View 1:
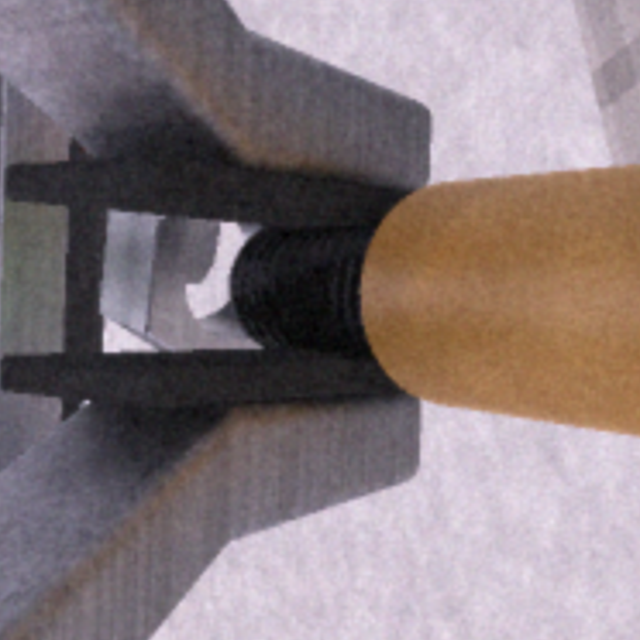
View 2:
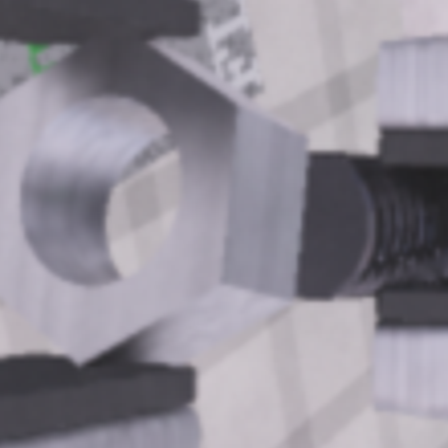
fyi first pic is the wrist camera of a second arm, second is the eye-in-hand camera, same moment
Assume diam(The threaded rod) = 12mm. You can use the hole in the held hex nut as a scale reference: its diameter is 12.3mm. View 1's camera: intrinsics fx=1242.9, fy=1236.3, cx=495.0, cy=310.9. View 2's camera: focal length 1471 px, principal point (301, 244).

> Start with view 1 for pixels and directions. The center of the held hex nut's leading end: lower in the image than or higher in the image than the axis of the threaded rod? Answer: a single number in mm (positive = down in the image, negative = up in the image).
-0.7
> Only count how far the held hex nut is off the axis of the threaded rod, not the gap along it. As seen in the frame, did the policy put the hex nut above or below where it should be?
Above
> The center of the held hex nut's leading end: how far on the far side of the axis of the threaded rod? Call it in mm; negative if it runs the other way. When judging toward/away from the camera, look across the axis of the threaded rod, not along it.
2.2
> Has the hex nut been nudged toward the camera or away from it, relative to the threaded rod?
Away from it
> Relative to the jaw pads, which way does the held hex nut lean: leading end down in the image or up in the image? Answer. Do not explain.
Down
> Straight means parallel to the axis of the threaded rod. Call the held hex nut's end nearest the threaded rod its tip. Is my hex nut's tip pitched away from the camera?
Yes.
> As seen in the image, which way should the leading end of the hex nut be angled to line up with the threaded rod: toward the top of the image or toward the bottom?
top
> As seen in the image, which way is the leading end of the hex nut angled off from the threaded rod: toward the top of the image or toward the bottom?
bottom
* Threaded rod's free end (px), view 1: (287, 287)
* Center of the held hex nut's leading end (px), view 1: (243, 278)
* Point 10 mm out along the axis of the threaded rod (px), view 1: (237, 285)
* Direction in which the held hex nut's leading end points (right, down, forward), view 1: [0.66, 0.20, -0.73]
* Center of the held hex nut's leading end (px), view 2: (180, 216)
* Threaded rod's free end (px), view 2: (307, 226)
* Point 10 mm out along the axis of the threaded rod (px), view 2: (233, 227)
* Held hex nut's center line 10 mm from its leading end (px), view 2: (99, 191)
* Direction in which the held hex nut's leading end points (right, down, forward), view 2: [0.44, 0.15, 0.89]
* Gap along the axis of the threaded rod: 13.3 mm
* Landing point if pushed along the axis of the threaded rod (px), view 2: (282, 216)
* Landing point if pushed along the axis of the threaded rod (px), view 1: (310, 280)
